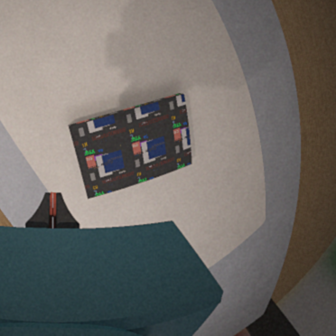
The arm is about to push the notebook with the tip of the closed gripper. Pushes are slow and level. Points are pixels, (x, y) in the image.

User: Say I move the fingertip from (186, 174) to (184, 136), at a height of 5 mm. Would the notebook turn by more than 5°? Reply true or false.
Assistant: true
